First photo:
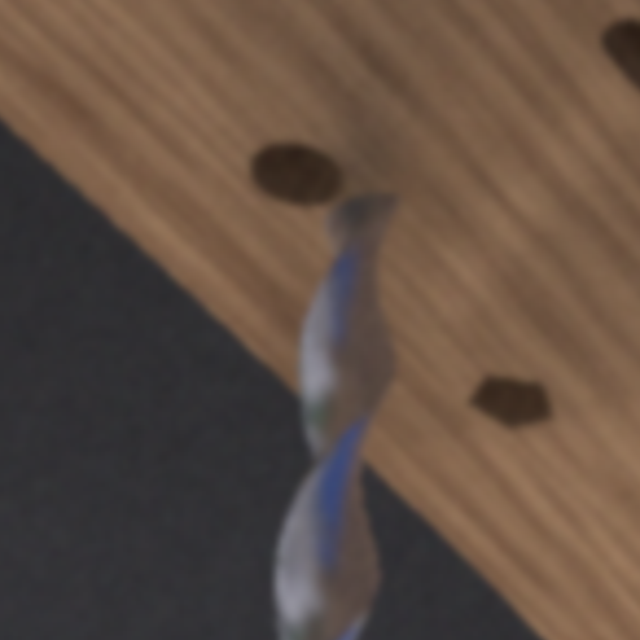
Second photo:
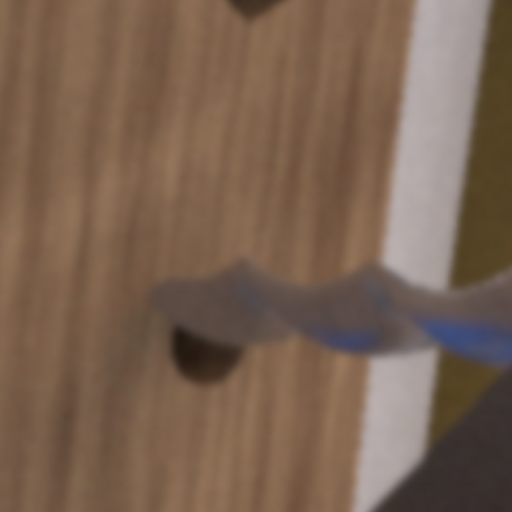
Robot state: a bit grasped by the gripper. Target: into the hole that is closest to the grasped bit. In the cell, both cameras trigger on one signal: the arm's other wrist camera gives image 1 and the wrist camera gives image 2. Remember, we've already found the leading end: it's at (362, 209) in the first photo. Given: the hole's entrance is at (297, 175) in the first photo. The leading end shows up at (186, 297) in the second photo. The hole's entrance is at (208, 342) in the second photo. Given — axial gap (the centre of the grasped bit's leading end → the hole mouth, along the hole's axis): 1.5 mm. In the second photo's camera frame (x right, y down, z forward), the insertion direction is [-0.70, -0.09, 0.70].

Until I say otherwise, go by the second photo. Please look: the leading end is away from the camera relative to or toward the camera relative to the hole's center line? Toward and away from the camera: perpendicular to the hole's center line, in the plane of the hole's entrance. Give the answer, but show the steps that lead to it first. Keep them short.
The second photo: leading end at (186, 297), hole at (208, 342)
The first photo: leading end at (362, 209), hole at (297, 175)
Let g be the gap along the axis, d the offset away from the second photo's camera, and s the offset downward in the second photo
s ≈ -2.6 mm
In the second photo it looks -2.3 mm out along the axis: 0.54 g + 0.84 d + 0.01 s = -2.3
In the first photo it looks 4.5 mm across the axis (right is positive): -0.83 d - 0.56 s = 4.5
Solving: g = 1.5 mm, d = -3.7 mm
Answer: Toward

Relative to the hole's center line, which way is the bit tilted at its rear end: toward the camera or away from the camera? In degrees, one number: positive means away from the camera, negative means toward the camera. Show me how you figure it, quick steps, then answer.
Leading end at (186, 297)
30 mm back along its center line: (445, 312)
If it were straight, that would be at (448, 367)
The difference has a component of 15.6 px toward the camera
At about 13.45 px/mm, that's 15.6 / 13.45 = 1.2 mm
Its rear end leans asin(1.2 / 30) = 2° that way, so its leading end points away from the camera
Answer: -2
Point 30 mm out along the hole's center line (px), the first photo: (209, 559)
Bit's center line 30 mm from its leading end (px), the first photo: (322, 624)
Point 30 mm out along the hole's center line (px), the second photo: (468, 418)
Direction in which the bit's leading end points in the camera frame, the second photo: [-0.70, 0.01, 0.71]
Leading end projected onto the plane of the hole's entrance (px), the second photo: (175, 294)
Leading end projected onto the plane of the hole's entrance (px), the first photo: (366, 192)
